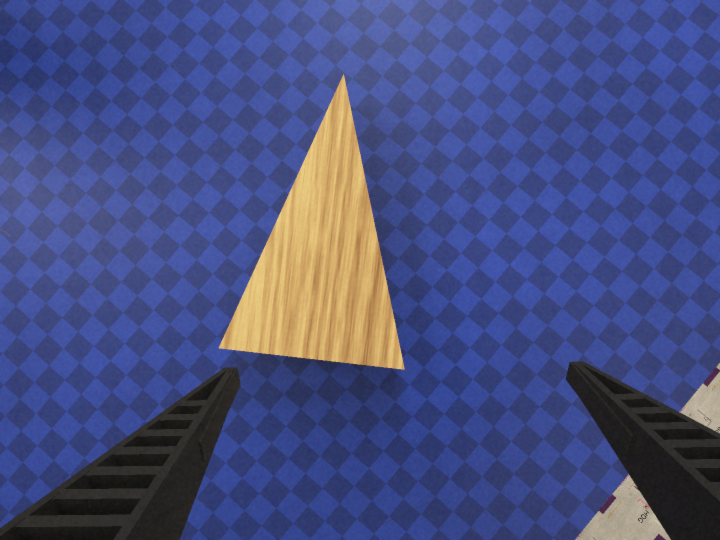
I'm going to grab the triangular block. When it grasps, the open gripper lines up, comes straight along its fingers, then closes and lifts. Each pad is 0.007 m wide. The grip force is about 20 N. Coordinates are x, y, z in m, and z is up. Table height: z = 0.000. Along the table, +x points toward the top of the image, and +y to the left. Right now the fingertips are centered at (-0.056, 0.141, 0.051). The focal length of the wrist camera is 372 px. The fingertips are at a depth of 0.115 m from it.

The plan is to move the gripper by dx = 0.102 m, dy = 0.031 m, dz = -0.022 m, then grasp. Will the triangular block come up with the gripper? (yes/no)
no

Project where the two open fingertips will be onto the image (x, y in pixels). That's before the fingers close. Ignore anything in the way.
(181, 91) and (446, 83)

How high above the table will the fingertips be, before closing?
0.030 m

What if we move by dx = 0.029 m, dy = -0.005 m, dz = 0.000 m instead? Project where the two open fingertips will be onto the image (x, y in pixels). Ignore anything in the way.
(257, 281) and (583, 275)

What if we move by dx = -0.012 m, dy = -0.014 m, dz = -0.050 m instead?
(308, 376) and (538, 372)

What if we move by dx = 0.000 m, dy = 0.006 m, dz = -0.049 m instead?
(263, 349) and (494, 345)
